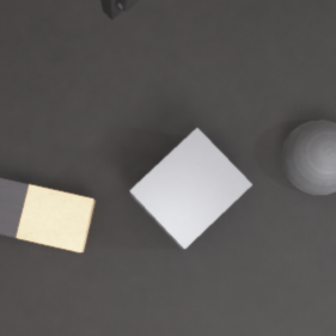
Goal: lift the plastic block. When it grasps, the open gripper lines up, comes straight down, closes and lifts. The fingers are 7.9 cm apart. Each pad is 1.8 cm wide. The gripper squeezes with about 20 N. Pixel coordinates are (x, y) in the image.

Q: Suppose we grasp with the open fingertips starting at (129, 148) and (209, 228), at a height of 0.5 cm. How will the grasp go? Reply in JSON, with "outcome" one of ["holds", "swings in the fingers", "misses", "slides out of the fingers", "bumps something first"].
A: {"outcome": "holds"}
